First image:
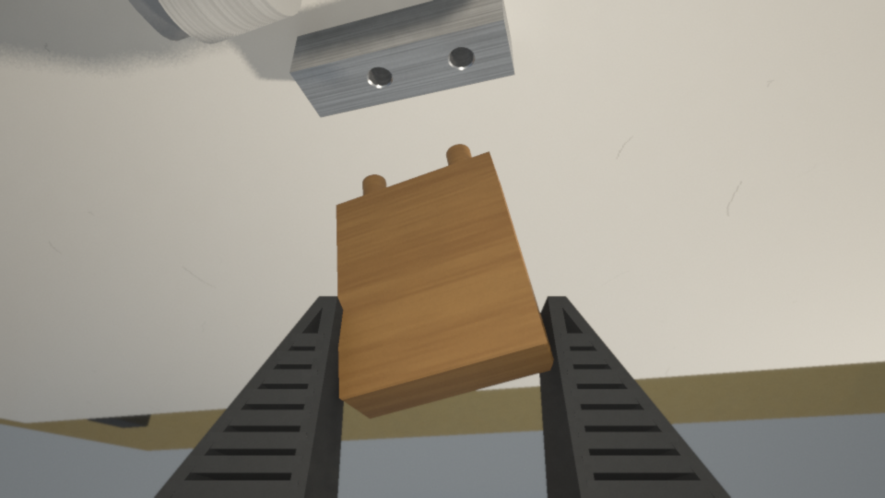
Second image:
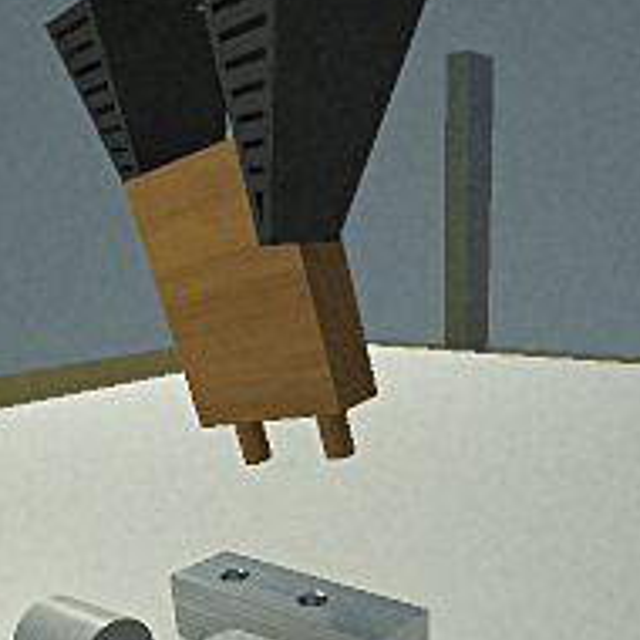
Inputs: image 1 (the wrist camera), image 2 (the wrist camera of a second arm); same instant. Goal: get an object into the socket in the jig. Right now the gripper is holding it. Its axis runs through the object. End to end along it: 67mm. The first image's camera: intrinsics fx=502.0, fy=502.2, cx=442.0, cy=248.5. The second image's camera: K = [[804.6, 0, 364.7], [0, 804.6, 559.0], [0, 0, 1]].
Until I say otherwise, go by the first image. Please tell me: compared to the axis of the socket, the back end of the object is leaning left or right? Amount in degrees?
7° right
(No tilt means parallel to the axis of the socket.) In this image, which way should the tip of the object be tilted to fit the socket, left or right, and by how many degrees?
Right, 7 degrees
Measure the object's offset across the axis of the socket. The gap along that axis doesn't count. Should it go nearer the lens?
Yes
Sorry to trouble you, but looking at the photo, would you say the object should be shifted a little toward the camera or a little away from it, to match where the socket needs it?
toward
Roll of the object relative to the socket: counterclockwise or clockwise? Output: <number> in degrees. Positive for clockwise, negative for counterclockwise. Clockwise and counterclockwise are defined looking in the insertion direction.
-2
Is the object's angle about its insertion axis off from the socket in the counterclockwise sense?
Yes.
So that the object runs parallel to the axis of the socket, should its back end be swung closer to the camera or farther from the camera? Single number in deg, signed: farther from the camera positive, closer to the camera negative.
9
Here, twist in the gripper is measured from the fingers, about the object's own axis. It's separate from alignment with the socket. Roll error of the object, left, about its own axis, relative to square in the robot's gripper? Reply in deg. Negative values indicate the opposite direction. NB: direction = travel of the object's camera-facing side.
19
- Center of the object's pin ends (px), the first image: (415,167)
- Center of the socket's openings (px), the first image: (419,68)
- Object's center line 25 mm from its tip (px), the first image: (425,231)
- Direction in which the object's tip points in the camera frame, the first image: [-0.14, -0.78, 0.61]
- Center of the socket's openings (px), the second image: (272,586)
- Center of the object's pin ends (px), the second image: (298,458)
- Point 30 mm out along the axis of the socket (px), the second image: (262,469)
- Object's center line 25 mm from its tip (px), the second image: (269,354)
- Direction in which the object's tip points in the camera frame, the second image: [0.23, 0.91, 0.35]
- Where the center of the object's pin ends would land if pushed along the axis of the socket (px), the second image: (306,577)
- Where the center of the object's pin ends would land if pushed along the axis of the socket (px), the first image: (417,91)
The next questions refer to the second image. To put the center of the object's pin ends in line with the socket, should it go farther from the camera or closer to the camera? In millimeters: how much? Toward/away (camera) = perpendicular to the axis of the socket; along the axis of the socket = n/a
3.8 mm closer
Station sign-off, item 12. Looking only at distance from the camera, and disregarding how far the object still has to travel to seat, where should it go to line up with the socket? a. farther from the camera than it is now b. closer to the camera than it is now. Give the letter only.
b
